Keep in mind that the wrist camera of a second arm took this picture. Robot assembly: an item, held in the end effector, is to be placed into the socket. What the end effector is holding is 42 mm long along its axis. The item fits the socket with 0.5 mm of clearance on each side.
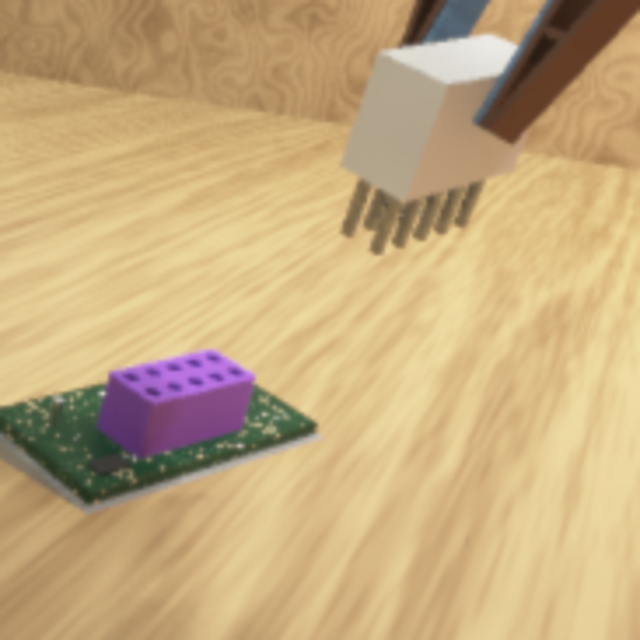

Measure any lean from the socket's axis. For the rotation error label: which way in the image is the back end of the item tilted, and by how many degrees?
Right, 2°

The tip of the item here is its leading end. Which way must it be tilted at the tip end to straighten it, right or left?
right

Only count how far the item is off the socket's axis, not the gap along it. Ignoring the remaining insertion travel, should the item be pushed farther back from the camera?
Yes.

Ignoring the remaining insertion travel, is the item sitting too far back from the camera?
No.

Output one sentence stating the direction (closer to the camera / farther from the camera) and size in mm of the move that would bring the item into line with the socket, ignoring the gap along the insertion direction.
Move it 16 mm farther from the camera.

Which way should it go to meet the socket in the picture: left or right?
Left

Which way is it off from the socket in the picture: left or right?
Right

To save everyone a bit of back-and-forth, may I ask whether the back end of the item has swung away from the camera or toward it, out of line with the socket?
Toward

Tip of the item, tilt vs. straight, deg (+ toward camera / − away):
-9°
